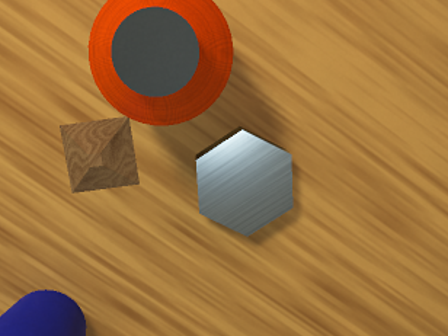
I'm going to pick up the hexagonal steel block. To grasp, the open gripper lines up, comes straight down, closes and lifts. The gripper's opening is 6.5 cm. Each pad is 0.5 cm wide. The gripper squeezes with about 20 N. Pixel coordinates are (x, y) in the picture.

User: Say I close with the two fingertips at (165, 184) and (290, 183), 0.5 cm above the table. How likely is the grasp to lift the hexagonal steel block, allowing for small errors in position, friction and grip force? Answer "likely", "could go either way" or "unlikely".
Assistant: could go either way
